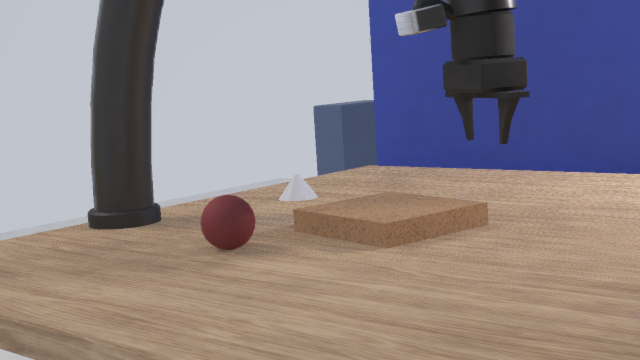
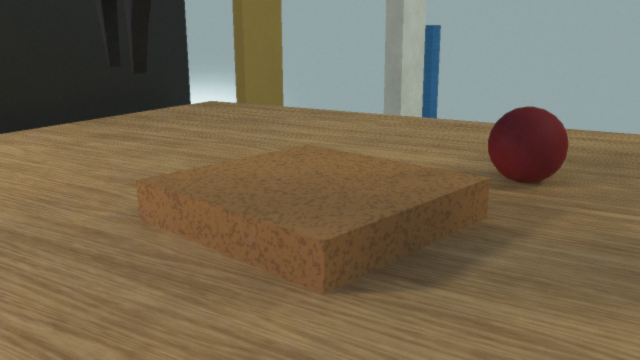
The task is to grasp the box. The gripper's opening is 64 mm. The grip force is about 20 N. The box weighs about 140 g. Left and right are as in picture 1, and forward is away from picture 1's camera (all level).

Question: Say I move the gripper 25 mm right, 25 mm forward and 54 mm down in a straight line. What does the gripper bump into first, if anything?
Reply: Nothing
